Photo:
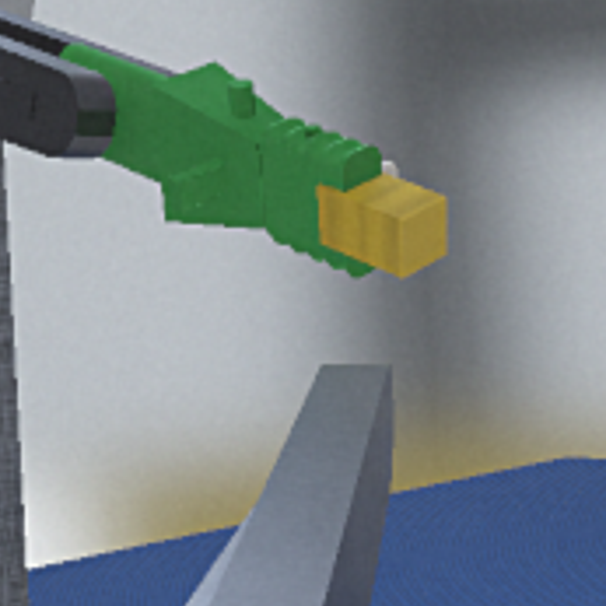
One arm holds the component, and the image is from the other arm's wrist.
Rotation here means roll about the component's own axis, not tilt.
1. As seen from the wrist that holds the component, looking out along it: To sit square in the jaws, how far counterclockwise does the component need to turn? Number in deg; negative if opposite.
+20

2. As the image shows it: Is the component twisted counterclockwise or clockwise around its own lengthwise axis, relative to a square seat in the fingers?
Counterclockwise

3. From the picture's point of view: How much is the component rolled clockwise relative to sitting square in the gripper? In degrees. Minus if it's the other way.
-20

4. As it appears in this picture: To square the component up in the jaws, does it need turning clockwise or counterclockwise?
Clockwise
